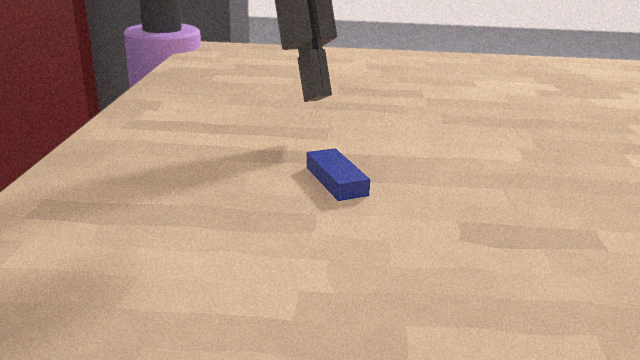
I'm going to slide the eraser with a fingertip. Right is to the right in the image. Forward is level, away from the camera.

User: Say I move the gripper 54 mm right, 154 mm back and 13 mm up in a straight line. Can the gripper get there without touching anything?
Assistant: Yes.
